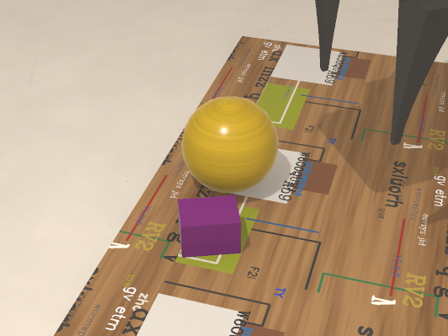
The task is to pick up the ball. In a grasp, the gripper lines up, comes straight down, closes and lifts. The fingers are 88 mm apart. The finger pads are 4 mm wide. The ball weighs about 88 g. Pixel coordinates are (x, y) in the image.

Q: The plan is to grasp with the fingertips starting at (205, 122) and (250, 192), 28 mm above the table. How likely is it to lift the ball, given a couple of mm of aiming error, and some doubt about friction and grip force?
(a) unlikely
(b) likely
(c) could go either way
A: b
